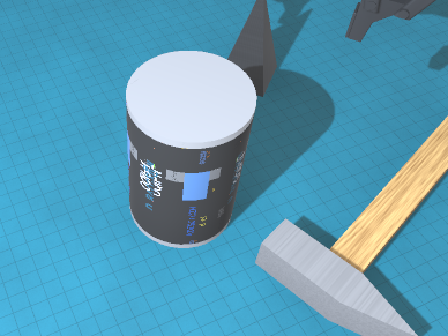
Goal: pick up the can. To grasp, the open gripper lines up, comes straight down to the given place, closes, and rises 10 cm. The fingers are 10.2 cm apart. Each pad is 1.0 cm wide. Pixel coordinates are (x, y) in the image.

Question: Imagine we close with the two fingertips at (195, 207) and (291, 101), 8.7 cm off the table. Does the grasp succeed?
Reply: No.
